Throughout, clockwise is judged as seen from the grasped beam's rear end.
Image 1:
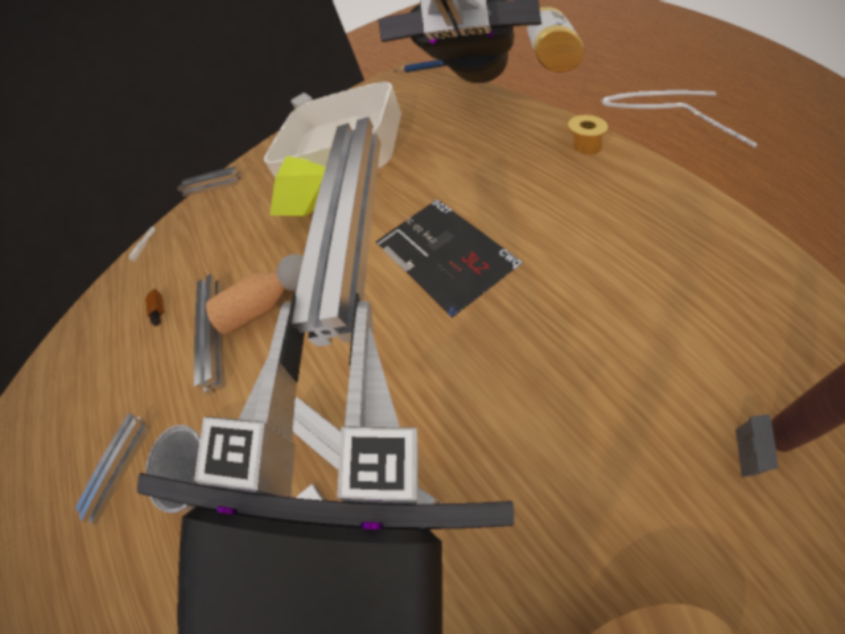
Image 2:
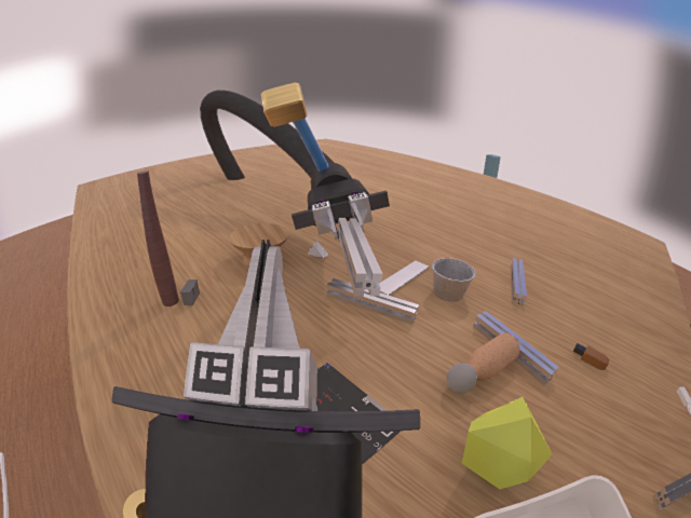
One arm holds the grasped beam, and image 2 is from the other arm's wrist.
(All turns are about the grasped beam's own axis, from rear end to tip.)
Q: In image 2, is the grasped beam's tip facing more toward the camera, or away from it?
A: Toward

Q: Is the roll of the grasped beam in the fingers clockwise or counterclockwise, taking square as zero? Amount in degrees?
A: Counterclockwise, 16.5°

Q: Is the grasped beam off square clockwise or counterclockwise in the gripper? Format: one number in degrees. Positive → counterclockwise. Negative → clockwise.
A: 16.5
